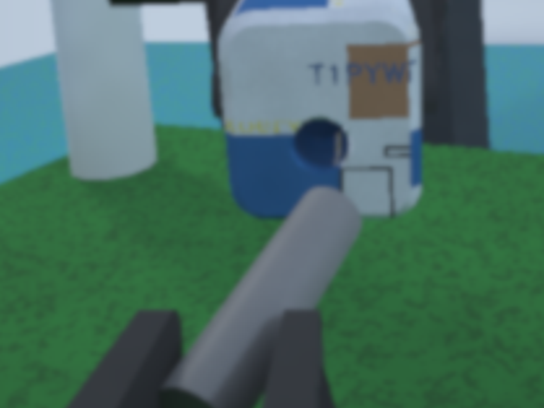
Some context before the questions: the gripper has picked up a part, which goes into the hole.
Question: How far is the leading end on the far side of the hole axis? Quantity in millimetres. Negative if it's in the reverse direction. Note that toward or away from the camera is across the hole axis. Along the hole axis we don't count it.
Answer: -4.0
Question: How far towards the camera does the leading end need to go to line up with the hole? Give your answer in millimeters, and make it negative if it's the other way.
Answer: -4.0
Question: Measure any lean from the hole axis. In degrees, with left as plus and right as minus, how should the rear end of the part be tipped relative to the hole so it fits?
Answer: -20°
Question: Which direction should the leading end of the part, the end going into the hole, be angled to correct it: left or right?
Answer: left
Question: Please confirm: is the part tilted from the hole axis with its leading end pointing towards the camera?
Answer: Yes
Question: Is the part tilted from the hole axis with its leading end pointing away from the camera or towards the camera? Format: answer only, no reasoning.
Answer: Towards
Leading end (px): (330, 215)
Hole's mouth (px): (320, 145)
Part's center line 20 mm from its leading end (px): (263, 316)
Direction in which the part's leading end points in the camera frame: [0.43, -0.36, 0.83]
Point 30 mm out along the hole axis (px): (312, 237)
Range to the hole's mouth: 13.5 cm
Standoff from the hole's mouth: 30.8 mm
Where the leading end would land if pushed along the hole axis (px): (335, 124)
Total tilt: 22°
